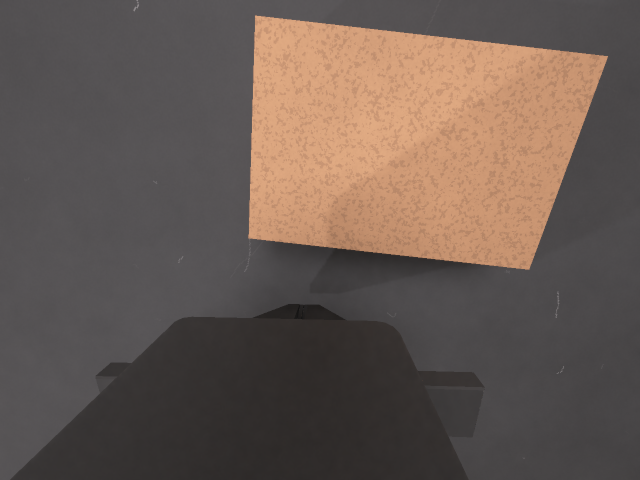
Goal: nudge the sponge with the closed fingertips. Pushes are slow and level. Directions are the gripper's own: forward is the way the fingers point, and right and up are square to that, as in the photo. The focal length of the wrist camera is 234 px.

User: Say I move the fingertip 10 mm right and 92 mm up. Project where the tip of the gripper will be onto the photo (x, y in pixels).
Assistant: (326, 100)

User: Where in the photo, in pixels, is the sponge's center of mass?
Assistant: (395, 160)

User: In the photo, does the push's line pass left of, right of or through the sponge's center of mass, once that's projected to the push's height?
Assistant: Left of it

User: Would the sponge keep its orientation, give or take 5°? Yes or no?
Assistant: No
